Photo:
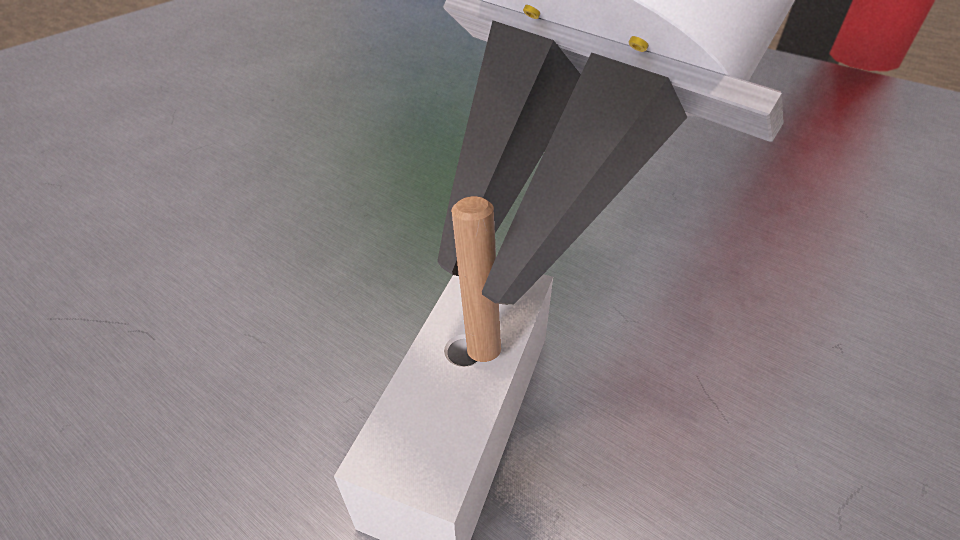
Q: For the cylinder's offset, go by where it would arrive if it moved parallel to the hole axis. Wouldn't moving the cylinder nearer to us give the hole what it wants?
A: No
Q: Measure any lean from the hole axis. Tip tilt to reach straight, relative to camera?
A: 6° away from the camera.
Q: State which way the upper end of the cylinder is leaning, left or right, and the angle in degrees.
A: Left, 3 degrees
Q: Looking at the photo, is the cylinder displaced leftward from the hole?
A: No
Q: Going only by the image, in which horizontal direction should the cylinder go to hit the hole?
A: Leftward
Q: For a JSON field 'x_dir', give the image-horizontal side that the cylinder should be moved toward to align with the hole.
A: left
